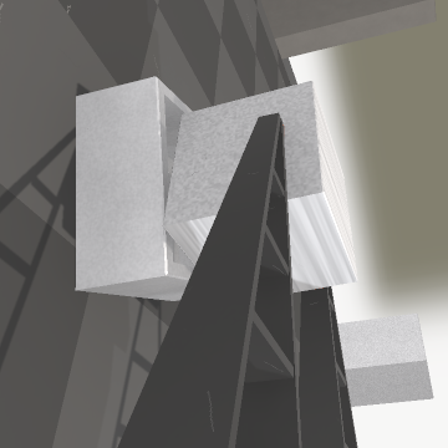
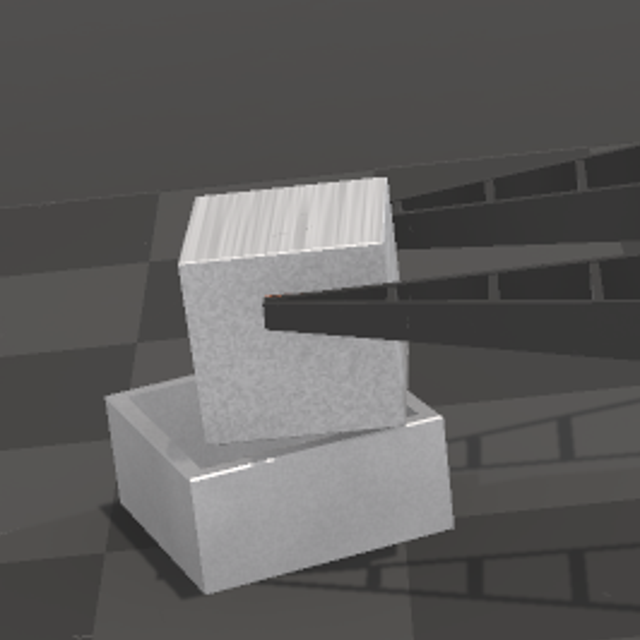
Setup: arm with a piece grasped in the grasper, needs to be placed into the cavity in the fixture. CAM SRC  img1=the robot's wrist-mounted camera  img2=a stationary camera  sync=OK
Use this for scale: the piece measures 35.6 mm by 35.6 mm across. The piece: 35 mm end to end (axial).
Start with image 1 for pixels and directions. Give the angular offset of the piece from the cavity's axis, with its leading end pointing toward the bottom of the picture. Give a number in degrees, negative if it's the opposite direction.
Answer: 1.5

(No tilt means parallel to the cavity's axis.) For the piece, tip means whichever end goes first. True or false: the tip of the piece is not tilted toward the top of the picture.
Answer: True

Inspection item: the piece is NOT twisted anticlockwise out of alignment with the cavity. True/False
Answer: True

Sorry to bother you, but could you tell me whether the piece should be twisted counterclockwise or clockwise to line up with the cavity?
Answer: Counterclockwise

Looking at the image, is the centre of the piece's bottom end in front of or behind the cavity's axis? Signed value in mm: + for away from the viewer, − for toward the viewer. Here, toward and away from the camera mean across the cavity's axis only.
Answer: -8

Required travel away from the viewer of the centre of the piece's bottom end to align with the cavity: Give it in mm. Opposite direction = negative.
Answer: 8
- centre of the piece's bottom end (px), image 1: (203, 210)
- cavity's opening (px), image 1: (203, 195)
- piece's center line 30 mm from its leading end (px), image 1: (316, 185)
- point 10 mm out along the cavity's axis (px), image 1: (238, 188)
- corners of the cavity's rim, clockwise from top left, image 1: (164, 93), (224, 149), (236, 279), (173, 262)
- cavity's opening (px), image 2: (269, 405)
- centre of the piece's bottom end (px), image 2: (310, 397)
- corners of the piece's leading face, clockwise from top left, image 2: (221, 370), (408, 351), (406, 426), (206, 446)
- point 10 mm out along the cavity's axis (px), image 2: (263, 354)
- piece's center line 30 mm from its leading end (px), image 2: (289, 244)
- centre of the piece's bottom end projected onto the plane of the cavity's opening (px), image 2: (311, 407)
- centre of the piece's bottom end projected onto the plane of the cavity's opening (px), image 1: (196, 211)

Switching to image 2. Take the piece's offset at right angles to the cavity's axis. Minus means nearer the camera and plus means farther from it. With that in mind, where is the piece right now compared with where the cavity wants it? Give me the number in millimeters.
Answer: -4 mm

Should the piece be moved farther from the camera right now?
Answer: Yes
